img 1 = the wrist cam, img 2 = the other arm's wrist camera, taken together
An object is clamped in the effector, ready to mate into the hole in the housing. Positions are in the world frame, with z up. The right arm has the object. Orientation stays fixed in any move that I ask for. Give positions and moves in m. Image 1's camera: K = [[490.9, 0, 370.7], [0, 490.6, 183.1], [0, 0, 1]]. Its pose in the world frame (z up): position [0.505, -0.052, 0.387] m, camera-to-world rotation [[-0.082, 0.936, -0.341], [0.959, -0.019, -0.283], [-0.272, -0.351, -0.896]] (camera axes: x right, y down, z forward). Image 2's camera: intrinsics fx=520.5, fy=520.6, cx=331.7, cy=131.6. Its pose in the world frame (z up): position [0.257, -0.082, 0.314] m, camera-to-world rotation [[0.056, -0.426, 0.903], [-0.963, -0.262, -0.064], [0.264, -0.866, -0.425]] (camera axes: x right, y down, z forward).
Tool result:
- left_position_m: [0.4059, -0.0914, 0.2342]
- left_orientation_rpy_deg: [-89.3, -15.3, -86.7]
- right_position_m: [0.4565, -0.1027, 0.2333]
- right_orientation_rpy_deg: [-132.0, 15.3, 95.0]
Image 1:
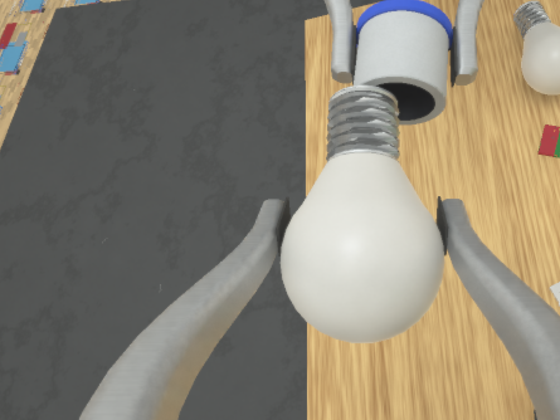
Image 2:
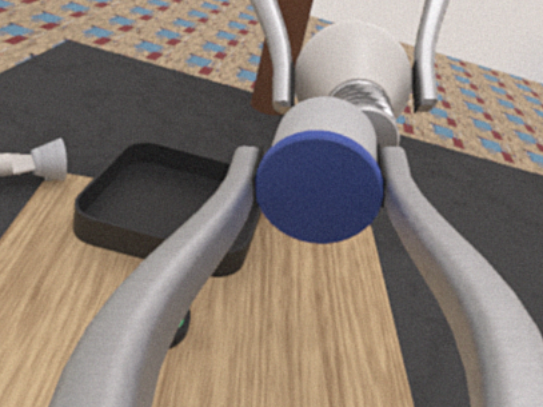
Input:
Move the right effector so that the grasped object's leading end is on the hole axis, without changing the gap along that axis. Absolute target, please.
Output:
[0.4566, -0.0905, 0.2298]
